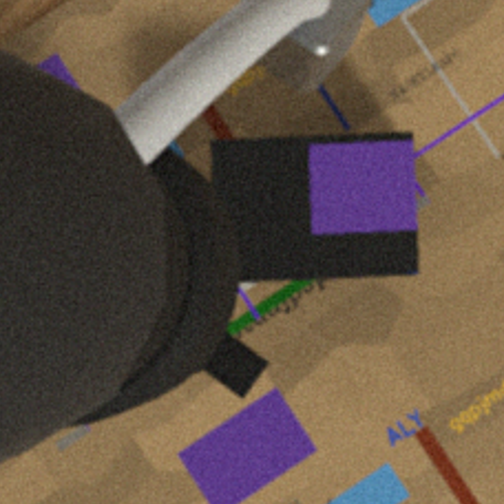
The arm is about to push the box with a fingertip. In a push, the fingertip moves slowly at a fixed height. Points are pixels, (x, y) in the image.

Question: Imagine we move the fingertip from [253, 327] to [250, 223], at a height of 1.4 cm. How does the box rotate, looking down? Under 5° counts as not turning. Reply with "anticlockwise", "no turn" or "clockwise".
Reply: clockwise

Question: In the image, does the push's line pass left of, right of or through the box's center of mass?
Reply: Left of it

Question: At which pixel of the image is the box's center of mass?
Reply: [317, 210]
